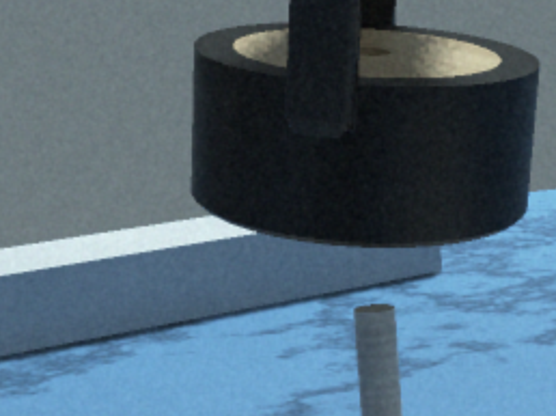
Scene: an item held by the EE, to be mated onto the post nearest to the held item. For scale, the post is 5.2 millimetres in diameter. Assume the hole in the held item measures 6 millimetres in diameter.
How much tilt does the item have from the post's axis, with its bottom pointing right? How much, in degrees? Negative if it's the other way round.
-7.0
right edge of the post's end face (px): (394,306)
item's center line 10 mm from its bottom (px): (363,125)

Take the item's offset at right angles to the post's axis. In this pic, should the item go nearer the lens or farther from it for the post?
Nearer

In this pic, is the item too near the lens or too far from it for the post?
Too far
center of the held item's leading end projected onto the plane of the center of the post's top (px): (365,288)
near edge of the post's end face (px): (374,312)
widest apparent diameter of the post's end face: 42 px
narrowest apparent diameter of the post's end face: 8 px
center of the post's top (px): (374,308)
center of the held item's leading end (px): (359,200)

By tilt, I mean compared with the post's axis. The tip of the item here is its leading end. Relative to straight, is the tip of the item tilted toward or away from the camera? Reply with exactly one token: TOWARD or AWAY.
AWAY

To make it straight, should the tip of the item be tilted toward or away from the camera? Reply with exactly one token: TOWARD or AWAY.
TOWARD
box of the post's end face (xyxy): [353, 304, 394, 312]
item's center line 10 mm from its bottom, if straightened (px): (353,124)
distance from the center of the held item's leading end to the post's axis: 1.3 cm
